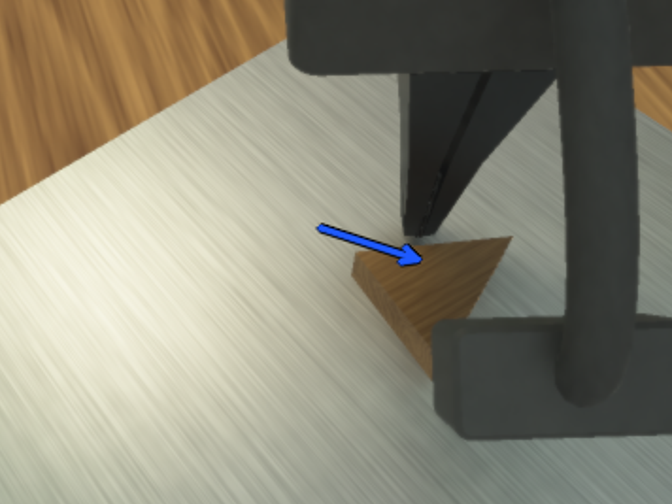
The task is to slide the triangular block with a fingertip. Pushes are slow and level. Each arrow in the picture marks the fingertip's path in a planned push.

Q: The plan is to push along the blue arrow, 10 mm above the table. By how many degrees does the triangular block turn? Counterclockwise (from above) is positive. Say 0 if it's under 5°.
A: 0
